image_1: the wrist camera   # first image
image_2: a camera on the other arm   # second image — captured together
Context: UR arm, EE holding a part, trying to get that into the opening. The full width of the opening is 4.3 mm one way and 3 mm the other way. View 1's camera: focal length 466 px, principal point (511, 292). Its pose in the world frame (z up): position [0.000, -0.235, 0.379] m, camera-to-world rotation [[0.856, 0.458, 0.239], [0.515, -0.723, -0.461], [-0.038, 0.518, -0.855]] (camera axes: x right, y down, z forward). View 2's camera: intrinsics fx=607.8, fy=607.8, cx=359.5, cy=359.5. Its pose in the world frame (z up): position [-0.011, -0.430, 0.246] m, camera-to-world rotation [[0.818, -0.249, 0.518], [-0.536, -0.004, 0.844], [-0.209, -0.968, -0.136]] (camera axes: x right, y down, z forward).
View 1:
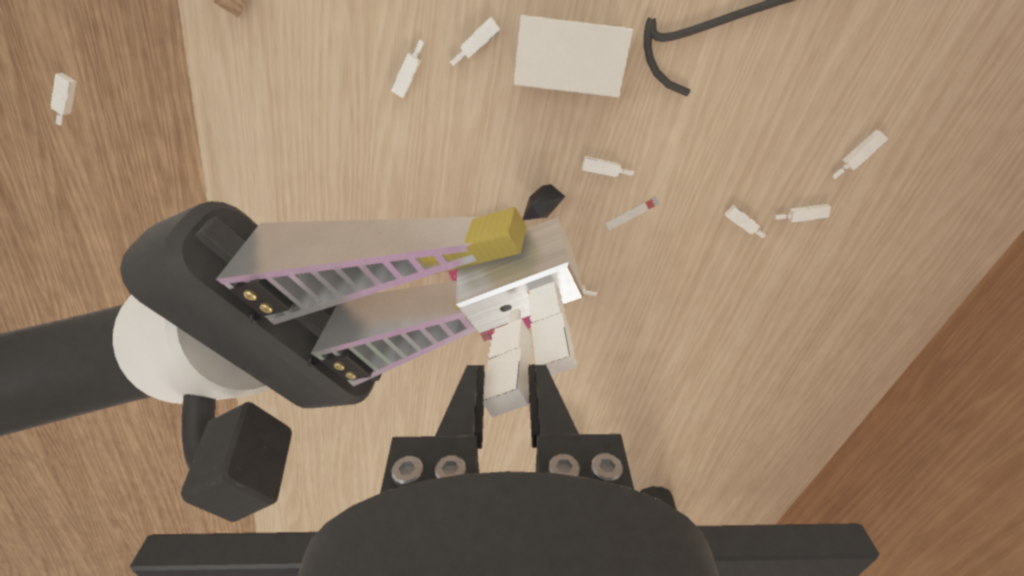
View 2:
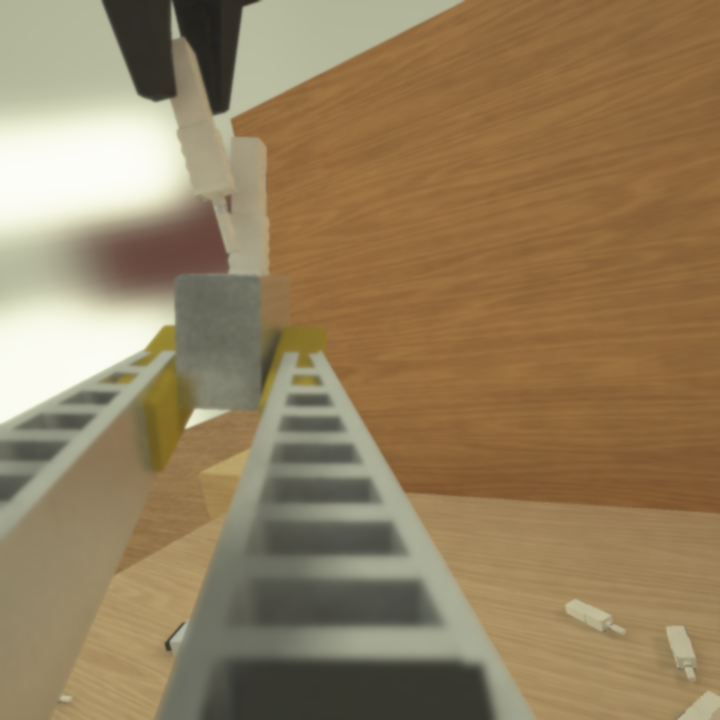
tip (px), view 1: (515, 312)
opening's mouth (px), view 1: (505, 308)
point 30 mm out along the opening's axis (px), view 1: (511, 383)
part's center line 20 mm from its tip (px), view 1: (511, 349)
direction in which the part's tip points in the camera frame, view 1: [0.07, -0.49, 0.87]
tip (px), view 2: (233, 252)
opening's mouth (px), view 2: (235, 274)
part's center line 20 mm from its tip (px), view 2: (206, 156)
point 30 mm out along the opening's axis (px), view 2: (235, 122)
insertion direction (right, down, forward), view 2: [-0.02, 0.99, 0.14]
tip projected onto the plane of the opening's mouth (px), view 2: (233, 274)
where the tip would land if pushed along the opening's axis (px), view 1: (514, 301)
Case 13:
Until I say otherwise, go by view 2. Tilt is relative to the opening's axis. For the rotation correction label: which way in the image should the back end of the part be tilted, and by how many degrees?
Right, 16°
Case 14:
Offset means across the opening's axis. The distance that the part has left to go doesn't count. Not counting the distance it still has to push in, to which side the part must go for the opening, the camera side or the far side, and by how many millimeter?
To the camera side, 3.9 mm.
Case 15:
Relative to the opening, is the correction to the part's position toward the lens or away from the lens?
Toward the lens
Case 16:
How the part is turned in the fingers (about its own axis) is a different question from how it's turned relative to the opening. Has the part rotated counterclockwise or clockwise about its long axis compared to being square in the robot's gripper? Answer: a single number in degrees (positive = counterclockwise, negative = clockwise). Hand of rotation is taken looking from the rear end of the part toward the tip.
28
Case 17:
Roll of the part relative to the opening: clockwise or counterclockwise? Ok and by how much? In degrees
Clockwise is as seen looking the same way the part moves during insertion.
counterclockwise, 4 degrees
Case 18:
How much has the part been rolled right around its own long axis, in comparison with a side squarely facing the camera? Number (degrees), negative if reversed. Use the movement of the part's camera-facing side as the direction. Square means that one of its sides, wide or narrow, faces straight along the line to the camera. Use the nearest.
-9
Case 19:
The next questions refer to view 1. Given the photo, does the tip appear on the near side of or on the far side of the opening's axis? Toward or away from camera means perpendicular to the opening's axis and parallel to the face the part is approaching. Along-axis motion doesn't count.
near side
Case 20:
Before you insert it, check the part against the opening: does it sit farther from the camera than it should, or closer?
Closer
